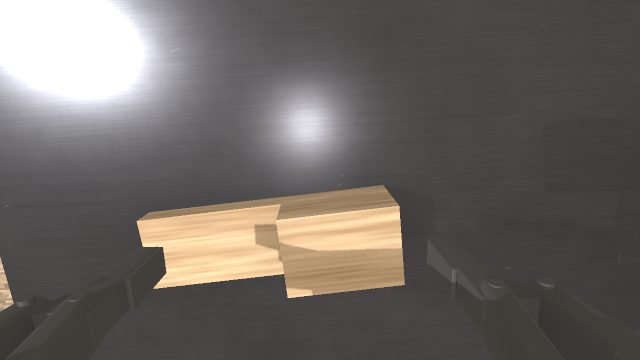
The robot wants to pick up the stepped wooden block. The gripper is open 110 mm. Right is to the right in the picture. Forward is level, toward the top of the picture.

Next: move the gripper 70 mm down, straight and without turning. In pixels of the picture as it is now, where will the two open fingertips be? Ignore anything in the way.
(212, 208) and (391, 203)

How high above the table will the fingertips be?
1 mm

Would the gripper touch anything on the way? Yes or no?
Yes
